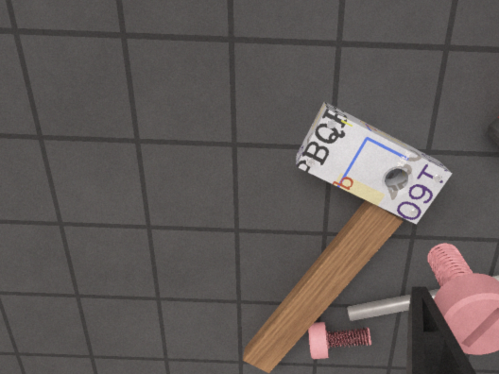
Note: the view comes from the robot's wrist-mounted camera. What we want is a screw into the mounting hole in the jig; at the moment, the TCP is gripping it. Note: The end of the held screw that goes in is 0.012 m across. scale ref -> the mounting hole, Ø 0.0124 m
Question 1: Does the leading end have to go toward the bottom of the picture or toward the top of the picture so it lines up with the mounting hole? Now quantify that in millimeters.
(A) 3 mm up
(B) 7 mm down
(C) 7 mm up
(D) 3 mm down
C
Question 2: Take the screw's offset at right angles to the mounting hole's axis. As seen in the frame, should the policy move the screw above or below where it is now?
Above
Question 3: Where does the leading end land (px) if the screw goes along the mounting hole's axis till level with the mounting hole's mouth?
(403, 193)
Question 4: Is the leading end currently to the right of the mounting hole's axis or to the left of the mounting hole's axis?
right
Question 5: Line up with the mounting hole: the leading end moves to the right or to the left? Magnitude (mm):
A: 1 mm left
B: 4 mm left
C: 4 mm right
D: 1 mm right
B
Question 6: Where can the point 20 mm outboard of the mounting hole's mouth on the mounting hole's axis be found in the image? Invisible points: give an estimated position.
(407, 195)
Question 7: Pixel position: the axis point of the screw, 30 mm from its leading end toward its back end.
(471, 307)
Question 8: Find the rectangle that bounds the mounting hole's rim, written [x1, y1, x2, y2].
[385, 169, 409, 192]
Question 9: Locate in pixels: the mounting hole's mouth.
(397, 181)
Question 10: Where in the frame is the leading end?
(443, 256)
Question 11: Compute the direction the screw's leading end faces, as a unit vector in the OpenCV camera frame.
[0.05, -0.41, 0.91]
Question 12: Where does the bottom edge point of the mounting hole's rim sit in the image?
(396, 192)
